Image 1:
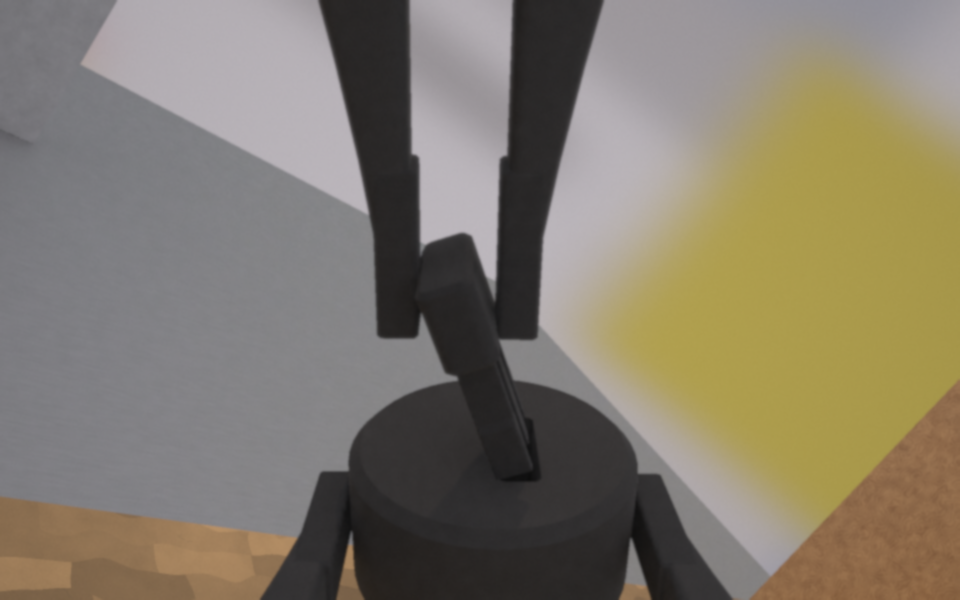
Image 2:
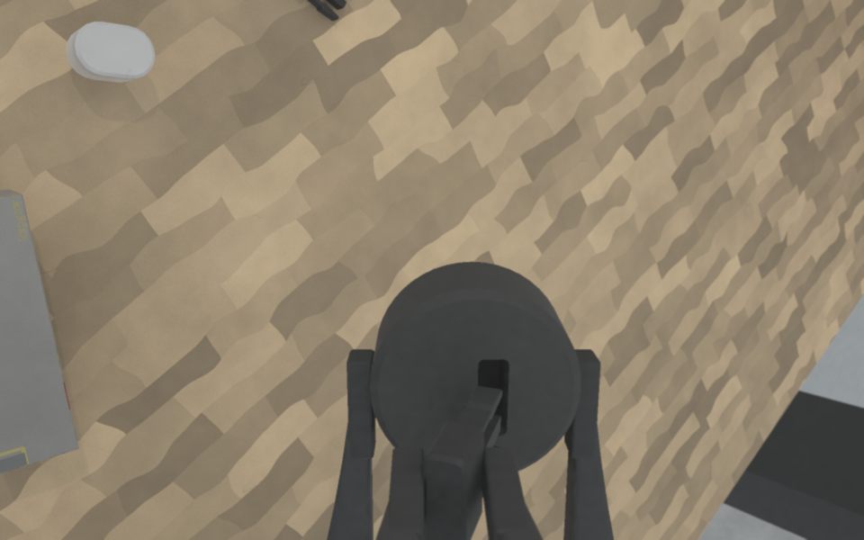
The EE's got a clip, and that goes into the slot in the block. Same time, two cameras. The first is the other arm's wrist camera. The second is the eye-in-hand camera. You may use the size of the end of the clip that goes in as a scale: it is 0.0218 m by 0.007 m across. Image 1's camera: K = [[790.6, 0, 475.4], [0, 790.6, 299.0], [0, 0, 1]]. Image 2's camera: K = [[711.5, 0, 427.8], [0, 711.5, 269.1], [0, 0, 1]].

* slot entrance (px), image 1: (516, 447)
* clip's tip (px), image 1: (511, 444)
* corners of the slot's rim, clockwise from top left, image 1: (493, 416), (532, 417), (542, 482), (497, 481)
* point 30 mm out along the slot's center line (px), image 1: (522, 311)
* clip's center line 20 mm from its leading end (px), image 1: (479, 358)
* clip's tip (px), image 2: (488, 420)
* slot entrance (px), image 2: (492, 398)
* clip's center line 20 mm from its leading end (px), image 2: (468, 459)
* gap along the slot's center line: 4 mm
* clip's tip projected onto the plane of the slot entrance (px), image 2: (487, 413)
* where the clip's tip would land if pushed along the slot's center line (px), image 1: (510, 460)
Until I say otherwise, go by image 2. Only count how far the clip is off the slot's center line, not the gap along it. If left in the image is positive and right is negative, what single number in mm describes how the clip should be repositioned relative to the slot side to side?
-2 mm
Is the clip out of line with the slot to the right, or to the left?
left
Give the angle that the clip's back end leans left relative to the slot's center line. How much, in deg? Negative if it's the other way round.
+18.8
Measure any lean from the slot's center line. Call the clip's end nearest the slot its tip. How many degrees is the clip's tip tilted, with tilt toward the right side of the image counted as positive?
18.8°
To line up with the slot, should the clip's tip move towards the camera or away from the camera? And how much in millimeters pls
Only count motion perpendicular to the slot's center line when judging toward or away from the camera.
4 mm towards
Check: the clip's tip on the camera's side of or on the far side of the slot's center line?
far side
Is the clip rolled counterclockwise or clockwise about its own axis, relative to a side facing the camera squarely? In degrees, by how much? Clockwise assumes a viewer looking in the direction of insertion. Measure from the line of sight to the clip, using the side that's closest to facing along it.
21.7 degrees counterclockwise
